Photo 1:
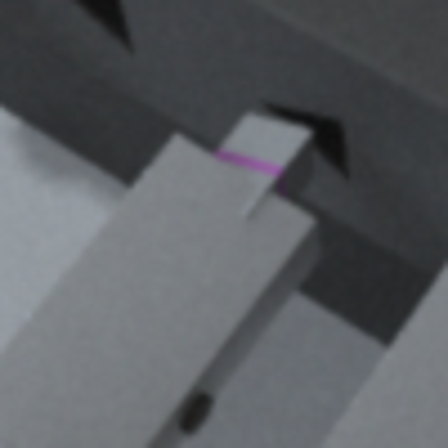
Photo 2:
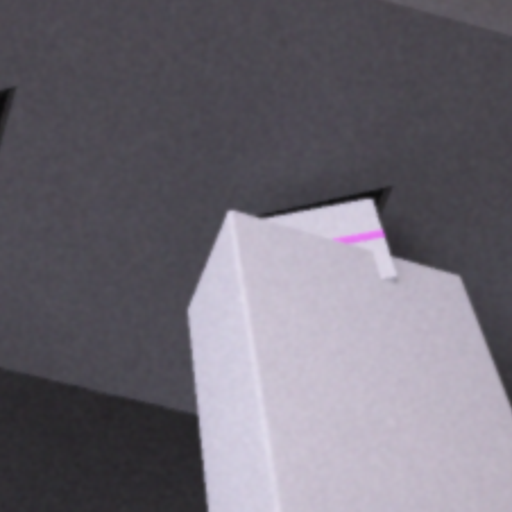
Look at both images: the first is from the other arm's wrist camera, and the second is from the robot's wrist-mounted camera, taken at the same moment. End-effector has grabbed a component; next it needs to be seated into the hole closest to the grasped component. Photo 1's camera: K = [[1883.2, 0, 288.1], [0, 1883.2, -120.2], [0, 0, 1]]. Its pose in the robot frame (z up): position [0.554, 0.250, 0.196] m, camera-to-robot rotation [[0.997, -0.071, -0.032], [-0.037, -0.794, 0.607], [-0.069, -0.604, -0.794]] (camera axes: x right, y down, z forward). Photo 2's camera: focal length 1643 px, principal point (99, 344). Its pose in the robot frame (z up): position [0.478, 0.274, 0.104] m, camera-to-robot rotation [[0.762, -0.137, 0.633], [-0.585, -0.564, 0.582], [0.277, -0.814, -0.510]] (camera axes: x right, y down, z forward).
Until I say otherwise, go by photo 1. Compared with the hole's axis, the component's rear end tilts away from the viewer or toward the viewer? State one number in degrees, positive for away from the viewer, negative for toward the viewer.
0.0
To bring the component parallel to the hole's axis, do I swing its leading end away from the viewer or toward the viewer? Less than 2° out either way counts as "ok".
ok
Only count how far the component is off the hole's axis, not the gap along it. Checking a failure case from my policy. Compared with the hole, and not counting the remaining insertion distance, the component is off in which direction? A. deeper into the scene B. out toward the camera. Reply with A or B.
B
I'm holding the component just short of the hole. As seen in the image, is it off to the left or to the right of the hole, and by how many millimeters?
To the left, 1 mm
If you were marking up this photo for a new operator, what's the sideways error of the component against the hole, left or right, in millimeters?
Left, 1 mm
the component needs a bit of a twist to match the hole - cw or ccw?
ccw
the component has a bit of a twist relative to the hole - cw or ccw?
cw
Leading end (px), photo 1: (291, 139)
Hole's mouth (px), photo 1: (316, 134)
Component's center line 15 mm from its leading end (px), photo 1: (179, 284)
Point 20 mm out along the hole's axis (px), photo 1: (168, 328)
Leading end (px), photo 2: (311, 241)
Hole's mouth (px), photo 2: (316, 247)
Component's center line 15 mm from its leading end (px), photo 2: (345, 385)
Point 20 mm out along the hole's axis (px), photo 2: (364, 444)
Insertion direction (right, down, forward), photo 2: [-0.01, -0.53, 0.85]
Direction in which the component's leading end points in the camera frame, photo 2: [-0.01, -0.53, 0.85]
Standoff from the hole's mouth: 2 mm
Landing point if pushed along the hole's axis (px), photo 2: (307, 225)
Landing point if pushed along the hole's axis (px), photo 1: (305, 121)
